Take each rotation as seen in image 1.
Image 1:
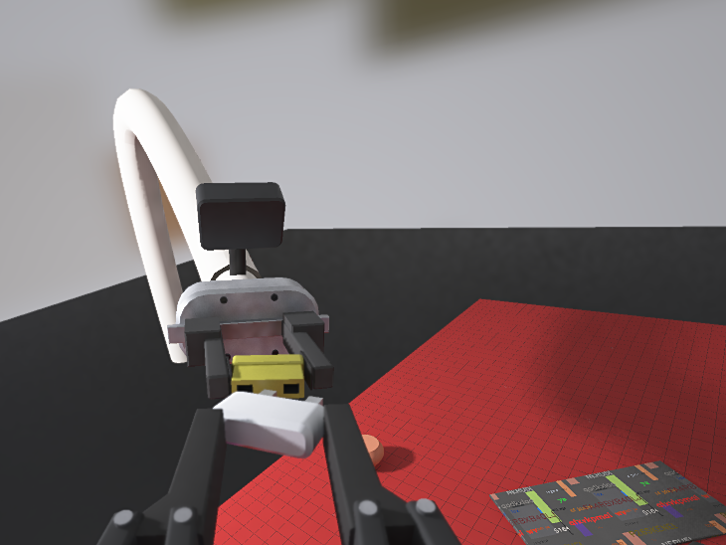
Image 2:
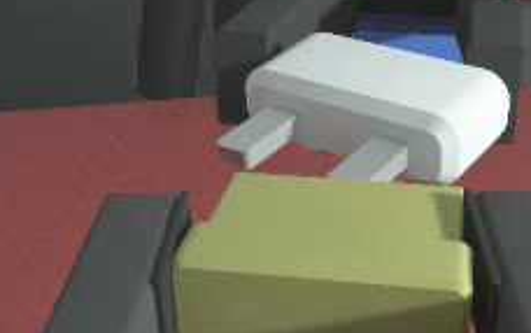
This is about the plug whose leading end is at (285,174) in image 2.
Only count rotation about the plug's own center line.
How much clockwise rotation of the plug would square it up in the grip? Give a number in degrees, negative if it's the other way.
-1
